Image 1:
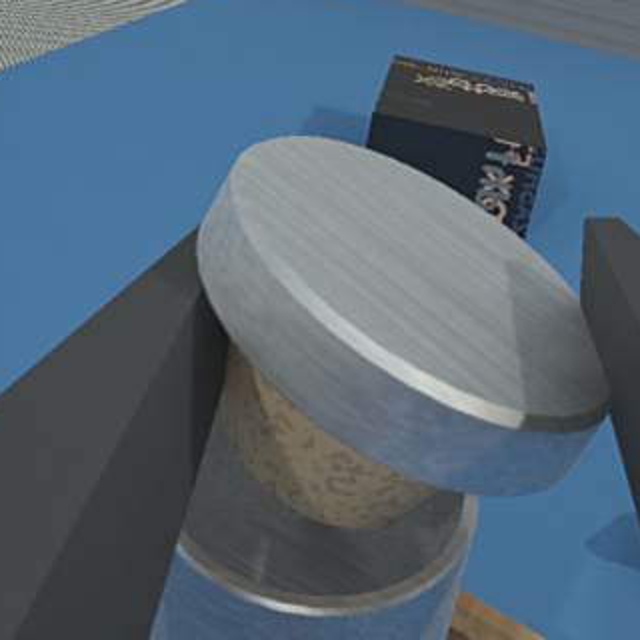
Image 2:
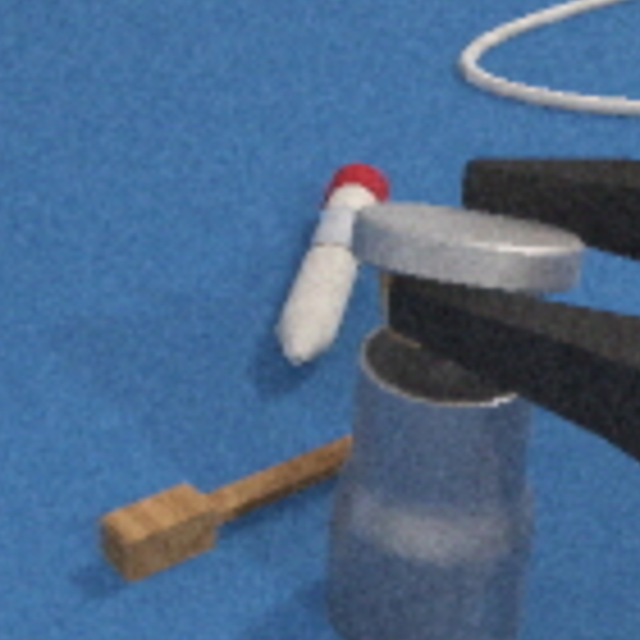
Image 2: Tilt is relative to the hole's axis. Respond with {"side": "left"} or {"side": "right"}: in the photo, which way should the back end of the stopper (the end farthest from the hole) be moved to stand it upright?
{"side": "left"}
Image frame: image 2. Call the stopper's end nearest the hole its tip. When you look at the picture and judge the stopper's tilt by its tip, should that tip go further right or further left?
The tip should go further right.
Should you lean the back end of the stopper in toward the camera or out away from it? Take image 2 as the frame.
toward
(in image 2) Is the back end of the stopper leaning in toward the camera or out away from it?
away
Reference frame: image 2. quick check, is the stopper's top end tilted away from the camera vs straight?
yes
